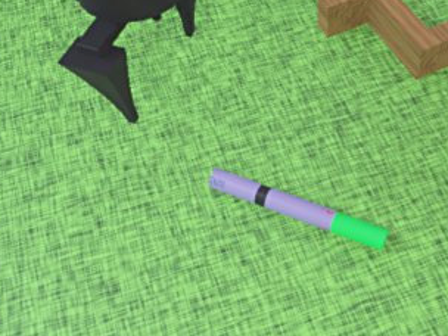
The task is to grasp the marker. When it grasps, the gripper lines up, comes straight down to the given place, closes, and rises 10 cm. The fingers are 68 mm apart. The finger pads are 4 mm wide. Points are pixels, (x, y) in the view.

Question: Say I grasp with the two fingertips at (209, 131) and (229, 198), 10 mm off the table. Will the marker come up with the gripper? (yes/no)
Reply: no
